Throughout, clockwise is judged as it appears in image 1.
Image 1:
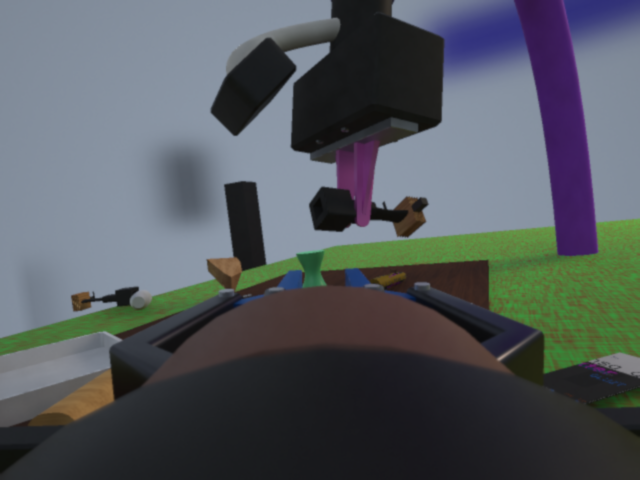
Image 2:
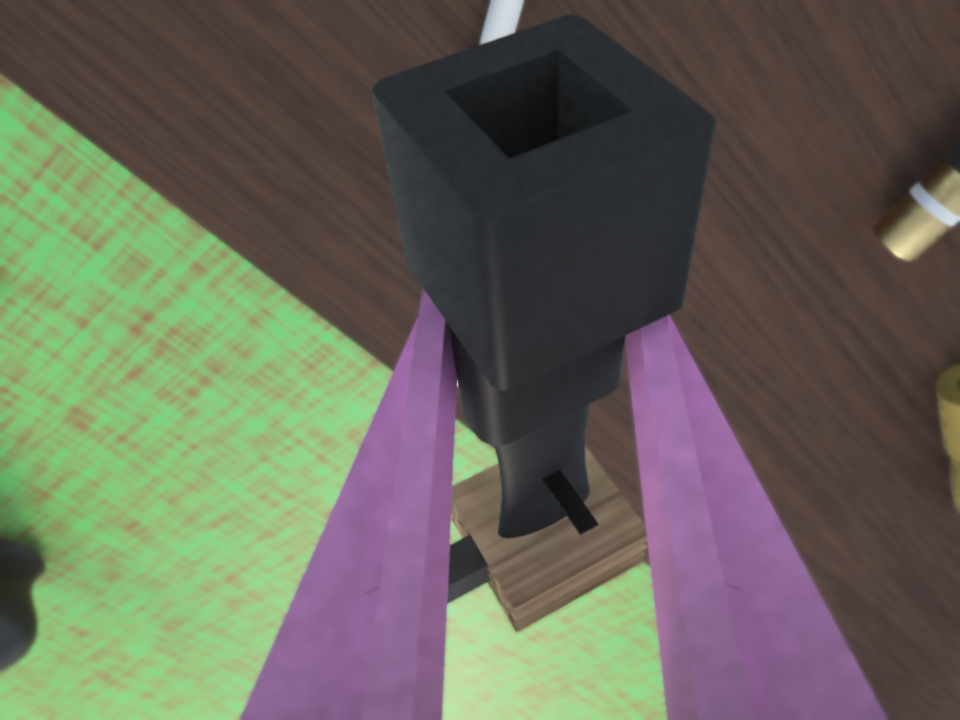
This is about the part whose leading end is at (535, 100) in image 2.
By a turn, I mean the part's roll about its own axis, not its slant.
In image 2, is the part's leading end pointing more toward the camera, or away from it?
toward

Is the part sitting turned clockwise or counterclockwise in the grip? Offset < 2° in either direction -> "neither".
counterclockwise
